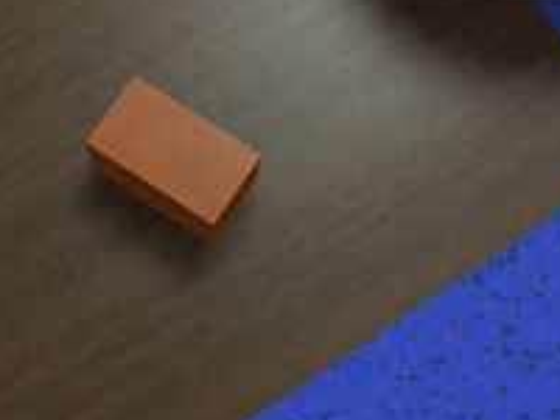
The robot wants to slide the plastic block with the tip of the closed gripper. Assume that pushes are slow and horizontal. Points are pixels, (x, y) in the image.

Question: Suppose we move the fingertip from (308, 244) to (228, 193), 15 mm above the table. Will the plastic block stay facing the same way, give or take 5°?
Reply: Yes
